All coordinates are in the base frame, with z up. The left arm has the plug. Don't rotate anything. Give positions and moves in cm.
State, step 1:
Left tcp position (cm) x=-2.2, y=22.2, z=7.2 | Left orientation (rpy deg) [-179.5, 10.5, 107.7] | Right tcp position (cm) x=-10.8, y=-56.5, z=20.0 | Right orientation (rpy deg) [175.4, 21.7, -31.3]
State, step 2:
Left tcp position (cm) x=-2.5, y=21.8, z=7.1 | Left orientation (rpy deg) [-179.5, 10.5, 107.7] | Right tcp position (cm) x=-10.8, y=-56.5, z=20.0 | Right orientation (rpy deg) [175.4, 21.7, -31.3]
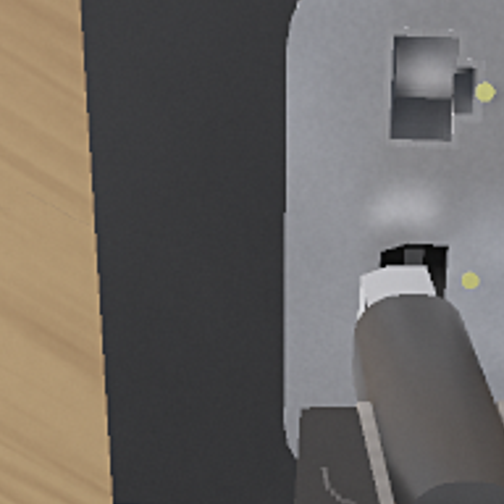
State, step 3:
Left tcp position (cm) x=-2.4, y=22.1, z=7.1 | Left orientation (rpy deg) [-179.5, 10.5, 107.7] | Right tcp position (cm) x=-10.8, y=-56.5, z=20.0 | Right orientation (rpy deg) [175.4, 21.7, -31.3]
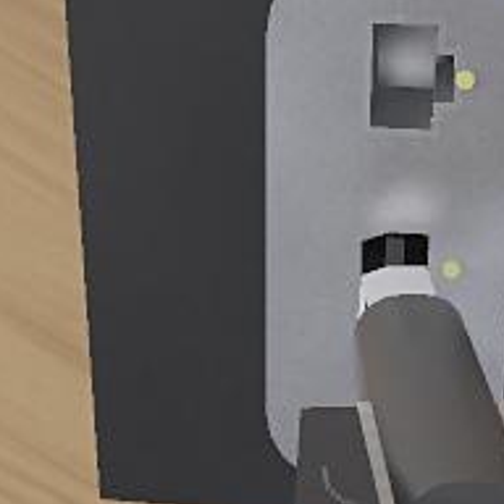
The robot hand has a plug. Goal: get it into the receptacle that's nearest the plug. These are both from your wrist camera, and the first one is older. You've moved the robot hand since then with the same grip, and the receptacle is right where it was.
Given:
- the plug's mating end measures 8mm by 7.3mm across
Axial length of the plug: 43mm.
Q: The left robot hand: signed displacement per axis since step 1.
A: x=-0.2, y=-0.1, z=-0.1
